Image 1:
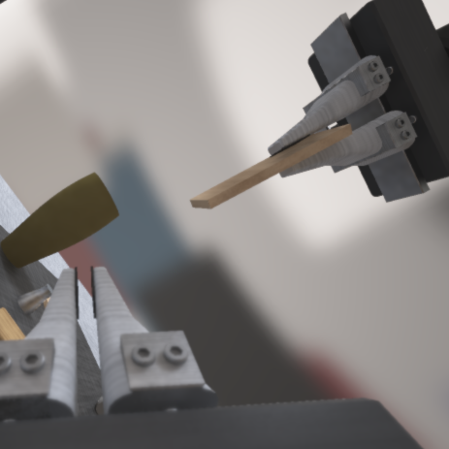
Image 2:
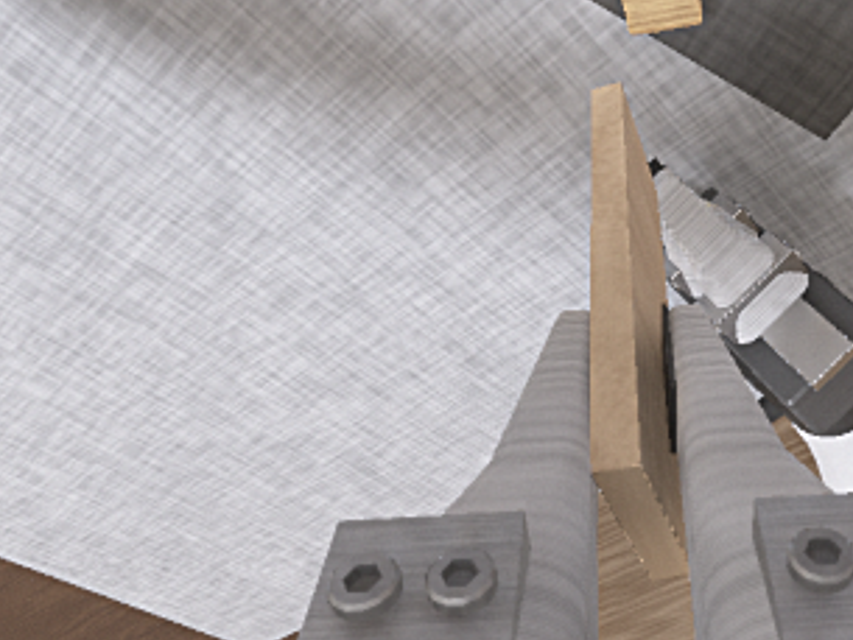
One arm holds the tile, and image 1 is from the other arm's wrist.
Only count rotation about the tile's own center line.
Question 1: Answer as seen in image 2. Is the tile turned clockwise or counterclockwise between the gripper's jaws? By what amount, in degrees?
Counterclockwise, 15 deg
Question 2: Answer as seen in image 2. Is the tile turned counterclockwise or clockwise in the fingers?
Counterclockwise
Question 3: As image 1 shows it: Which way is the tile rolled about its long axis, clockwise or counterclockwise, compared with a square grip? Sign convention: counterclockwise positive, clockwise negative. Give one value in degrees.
-15
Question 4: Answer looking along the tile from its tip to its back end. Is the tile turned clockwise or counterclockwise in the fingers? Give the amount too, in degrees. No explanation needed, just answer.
Clockwise, 15 deg
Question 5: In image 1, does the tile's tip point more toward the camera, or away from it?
Toward
